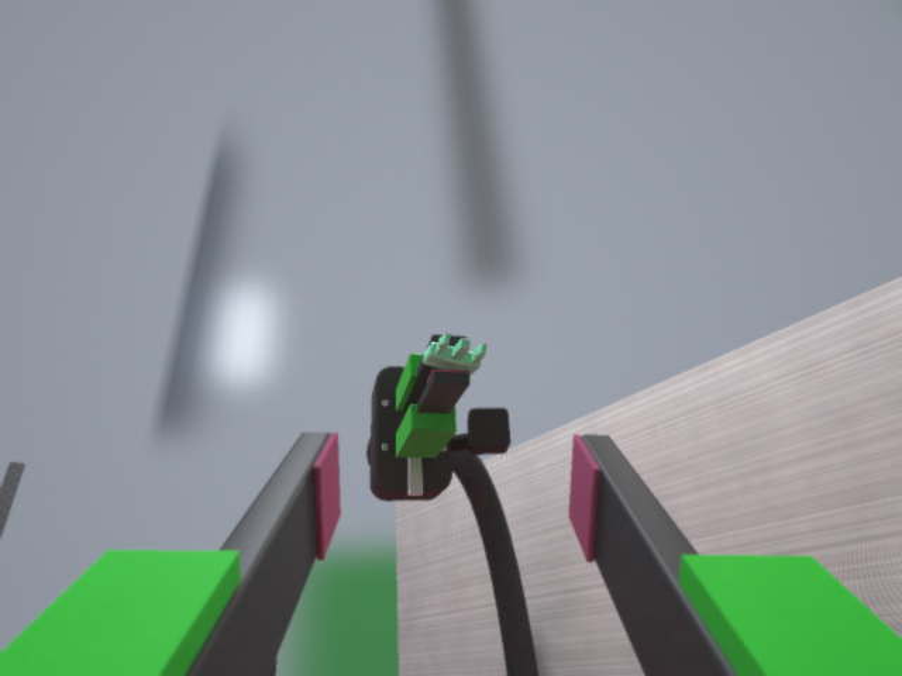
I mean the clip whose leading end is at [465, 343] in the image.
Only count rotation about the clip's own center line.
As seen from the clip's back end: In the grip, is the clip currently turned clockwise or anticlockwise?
anticlockwise
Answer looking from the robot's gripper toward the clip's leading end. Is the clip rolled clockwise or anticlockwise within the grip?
anticlockwise
